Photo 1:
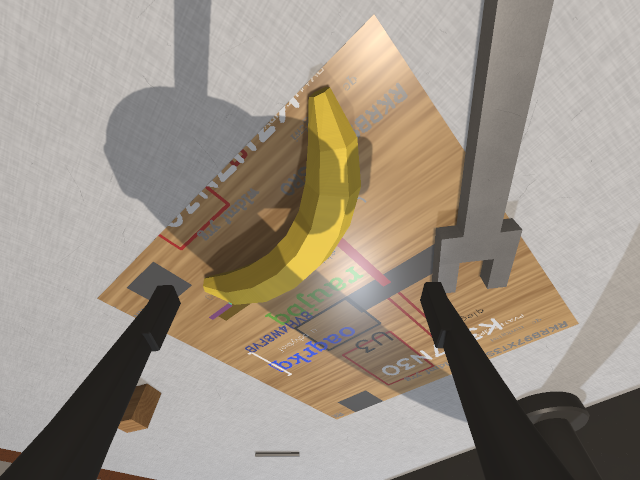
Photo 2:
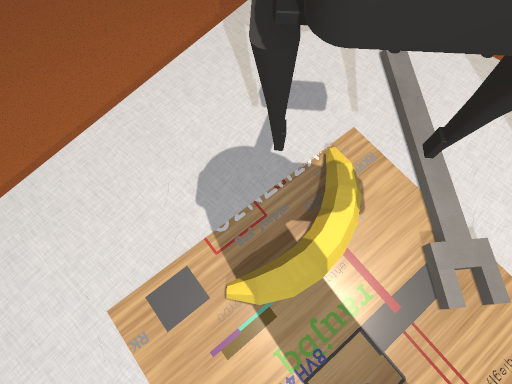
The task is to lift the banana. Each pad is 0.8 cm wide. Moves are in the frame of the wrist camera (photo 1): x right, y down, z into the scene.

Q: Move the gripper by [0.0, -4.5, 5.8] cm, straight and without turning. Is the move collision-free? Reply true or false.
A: true
